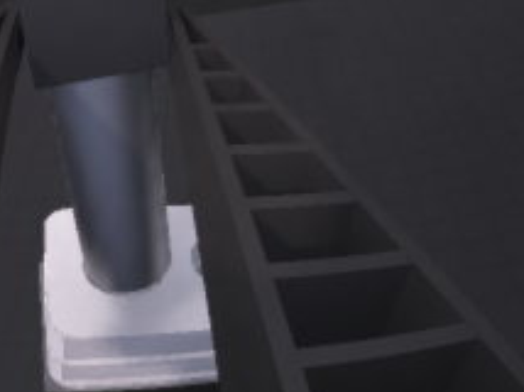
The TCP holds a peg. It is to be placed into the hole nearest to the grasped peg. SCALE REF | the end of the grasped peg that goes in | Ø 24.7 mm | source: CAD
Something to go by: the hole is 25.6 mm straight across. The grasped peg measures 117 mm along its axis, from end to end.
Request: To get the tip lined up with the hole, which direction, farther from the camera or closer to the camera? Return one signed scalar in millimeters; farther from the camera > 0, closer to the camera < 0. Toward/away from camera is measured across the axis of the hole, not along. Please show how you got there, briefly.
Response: Tip at (127, 260), hole at (123, 266)
Gap along the axis ≈ 14.1 mm
Pushed straight in, it lands at (123, 291)
Its miss has a component of 25.2 px closer to the camera
Scale that way ≈ 2.4 px/mm
Offset = 25.2 / 2.4 = 10.5 mm
Final answer: 10.5
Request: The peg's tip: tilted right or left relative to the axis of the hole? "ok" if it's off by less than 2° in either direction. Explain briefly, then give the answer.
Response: Tip at (127, 260)
50 mm back along its center line: (105, 117)
If it were straight, that would be at (146, 116)
The difference has a component of 40.8 px left
At about 4.18 px/mm, that's 40.8 / 4.18 = 9.8 mm
Its tail end leans asin(9.8 / 50) = 11° that way, so its tip points right
Final answer: right
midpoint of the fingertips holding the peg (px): (93, 17)
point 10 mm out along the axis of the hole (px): (126, 243)
